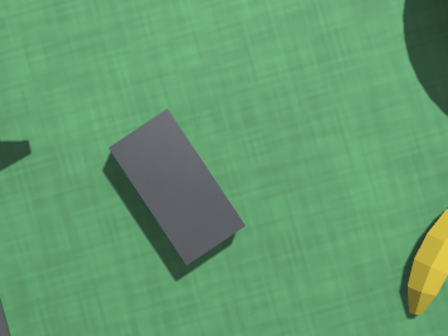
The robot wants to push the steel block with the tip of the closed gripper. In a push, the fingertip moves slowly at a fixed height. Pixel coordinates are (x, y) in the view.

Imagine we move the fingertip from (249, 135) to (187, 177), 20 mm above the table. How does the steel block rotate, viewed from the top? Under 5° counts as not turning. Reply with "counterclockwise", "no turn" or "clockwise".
no turn
